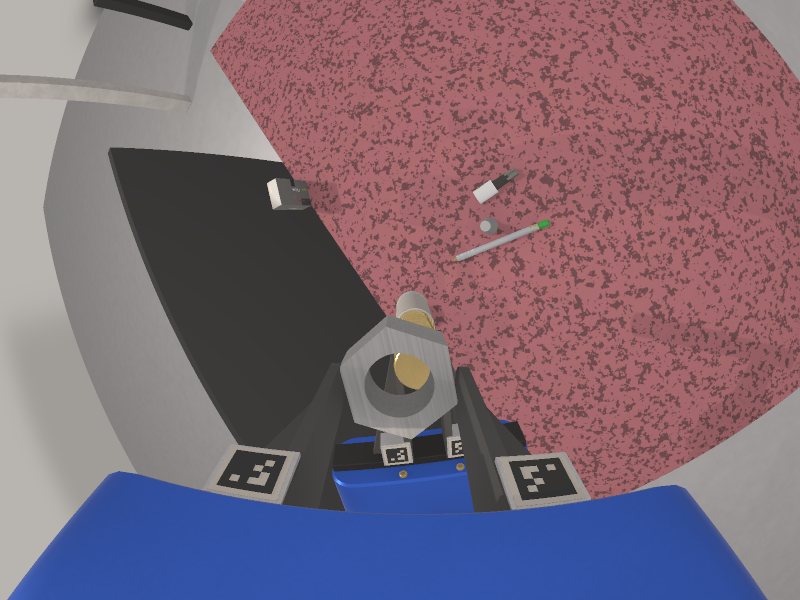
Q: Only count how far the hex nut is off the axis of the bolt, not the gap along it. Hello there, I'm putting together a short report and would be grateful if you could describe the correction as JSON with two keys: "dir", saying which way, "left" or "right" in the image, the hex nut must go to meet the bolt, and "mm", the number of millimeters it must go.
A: {"dir": "right", "mm": 8.5}

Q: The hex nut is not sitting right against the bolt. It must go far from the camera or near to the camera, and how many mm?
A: Far from the camera, by 5.4 mm.
